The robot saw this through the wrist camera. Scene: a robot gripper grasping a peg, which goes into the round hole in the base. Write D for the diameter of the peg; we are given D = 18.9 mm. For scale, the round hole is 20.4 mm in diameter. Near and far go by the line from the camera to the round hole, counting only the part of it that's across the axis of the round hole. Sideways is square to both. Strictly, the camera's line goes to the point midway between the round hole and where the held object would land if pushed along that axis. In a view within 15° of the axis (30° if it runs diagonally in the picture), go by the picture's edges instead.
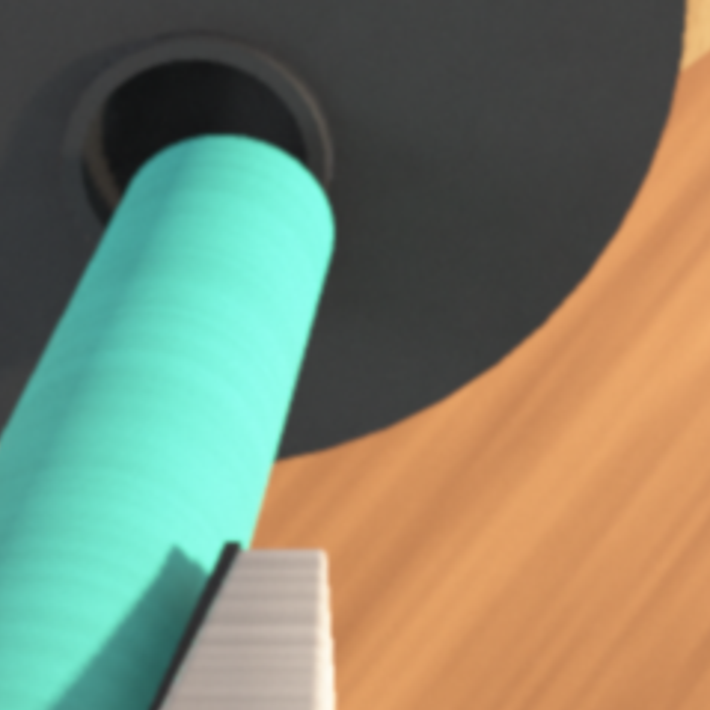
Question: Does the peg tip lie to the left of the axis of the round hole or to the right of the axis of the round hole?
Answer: right
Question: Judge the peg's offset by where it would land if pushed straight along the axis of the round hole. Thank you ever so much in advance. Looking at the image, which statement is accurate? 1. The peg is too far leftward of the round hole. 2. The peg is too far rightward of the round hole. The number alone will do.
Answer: 2
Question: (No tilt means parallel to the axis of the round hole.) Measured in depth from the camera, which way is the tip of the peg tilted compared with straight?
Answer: Toward the camera
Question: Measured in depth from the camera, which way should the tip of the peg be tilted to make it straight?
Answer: Away from the camera
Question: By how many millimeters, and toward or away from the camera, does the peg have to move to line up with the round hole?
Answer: 2.9 mm toward the camera.
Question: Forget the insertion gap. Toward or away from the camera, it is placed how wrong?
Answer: Too far away from the camera
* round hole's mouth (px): [195, 165]
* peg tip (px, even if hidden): [229, 224]
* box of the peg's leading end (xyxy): [135, 141, 322, 304]
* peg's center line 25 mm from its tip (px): [166, 385]
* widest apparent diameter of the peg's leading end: 187 px
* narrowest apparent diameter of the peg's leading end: 161 px
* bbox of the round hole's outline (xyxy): [80, 58, 307, 270]
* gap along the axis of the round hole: 2.7 mm
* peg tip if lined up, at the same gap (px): [189, 175]
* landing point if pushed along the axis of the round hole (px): [233, 213]
